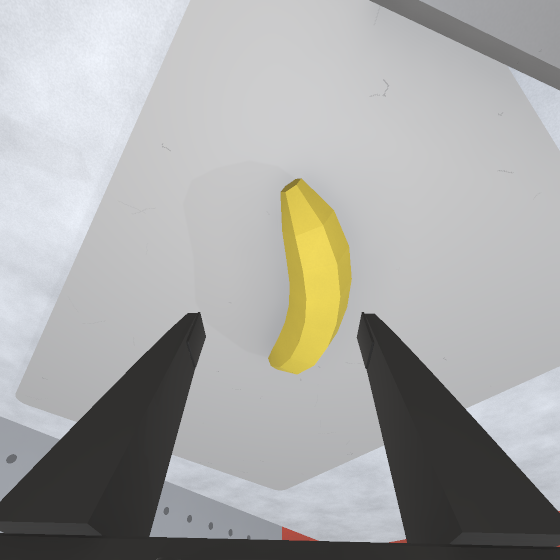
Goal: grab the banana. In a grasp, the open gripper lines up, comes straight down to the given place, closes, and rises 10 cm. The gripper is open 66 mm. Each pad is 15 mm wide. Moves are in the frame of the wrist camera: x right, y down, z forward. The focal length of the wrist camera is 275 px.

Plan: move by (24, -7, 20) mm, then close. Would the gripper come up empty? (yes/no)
yes

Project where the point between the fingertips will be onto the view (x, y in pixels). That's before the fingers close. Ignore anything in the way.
(327, 304)

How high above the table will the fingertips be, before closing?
37 mm

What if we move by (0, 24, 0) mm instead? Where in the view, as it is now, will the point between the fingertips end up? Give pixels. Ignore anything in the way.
(280, 381)

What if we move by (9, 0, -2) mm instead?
(303, 325)

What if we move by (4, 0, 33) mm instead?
(287, 314)

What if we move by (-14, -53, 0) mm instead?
(248, 199)
